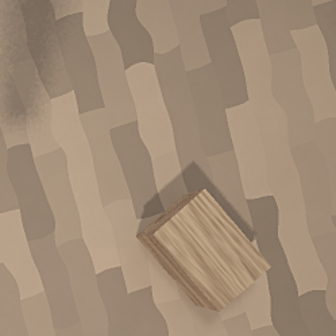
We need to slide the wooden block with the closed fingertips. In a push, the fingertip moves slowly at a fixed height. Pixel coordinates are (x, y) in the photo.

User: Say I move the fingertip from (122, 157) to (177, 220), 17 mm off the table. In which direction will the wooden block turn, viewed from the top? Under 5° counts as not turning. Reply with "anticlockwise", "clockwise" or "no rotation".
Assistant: no rotation
